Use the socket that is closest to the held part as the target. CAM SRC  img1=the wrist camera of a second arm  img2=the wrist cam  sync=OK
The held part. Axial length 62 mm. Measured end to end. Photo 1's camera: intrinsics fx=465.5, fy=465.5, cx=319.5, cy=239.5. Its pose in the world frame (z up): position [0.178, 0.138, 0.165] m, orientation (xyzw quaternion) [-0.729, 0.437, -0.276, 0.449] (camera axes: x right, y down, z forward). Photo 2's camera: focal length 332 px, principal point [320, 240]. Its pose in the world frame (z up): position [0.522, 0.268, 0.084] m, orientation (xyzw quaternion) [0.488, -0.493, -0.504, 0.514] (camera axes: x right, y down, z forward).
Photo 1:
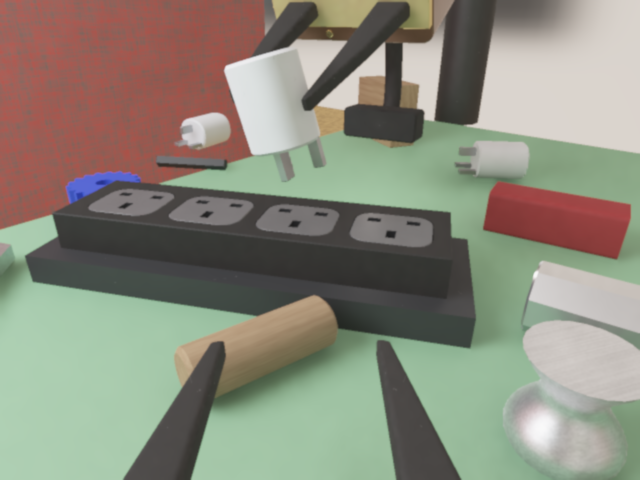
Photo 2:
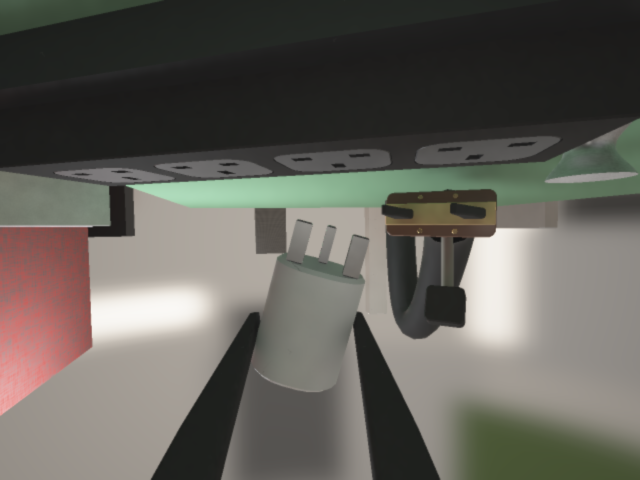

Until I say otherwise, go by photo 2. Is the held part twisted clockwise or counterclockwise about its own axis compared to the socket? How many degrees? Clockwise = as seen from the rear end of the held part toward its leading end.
clockwise, 14°
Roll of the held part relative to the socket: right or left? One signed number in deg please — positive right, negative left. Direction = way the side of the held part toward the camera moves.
14
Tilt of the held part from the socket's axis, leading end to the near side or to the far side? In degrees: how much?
near side, 3°
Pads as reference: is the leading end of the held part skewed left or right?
right
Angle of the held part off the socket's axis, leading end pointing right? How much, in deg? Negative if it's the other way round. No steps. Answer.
16
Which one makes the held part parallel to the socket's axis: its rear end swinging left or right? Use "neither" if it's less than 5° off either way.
right
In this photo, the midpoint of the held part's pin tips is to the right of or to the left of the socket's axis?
left
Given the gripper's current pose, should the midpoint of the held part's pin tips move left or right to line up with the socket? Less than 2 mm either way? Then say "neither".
neither
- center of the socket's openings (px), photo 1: [298, 218]
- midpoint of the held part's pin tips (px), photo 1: [295, 174]
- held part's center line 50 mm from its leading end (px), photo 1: [267, 81]
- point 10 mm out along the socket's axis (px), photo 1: [298, 202]
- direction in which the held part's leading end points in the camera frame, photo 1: [0.26, 0.89, 0.36]
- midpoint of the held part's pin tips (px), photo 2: [332, 227]
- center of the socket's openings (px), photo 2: [335, 162]
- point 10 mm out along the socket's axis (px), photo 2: [335, 187]
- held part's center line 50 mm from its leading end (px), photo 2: [301, 341]
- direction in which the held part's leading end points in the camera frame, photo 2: [0.26, -0.96, -0.10]
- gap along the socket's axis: 26.0 mm
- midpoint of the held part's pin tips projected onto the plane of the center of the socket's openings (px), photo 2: [331, 162]
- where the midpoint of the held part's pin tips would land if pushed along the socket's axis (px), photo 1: [296, 218]
